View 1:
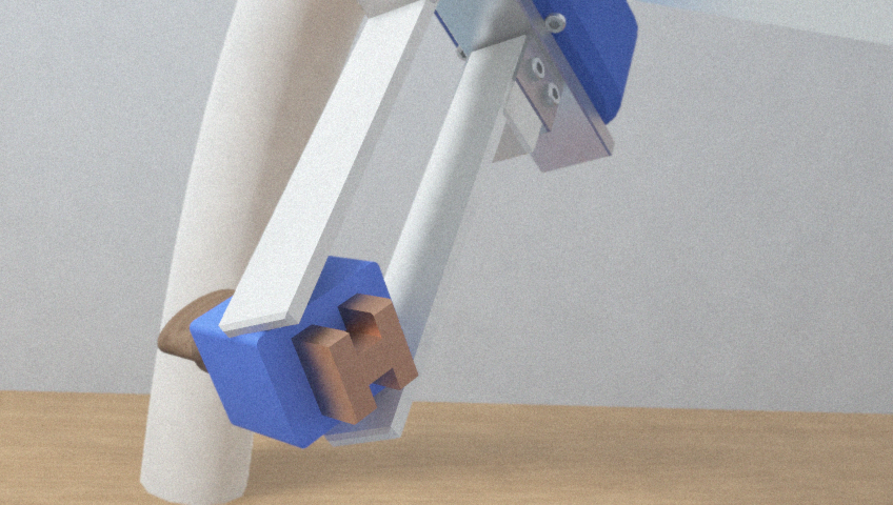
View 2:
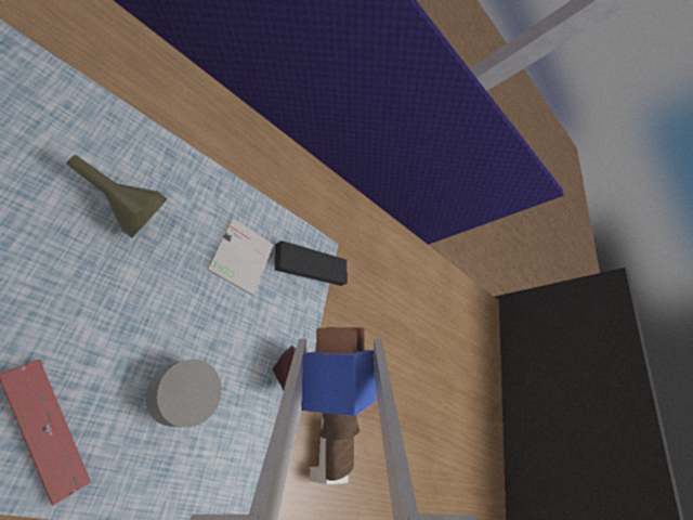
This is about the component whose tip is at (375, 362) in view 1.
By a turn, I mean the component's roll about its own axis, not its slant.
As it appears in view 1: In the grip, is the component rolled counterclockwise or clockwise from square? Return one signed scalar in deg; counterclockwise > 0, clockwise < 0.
-20
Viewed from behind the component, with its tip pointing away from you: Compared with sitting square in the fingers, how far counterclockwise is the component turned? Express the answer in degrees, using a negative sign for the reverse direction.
20
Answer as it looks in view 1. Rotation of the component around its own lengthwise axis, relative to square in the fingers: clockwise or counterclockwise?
Clockwise
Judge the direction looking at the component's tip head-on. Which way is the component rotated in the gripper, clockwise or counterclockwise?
Clockwise
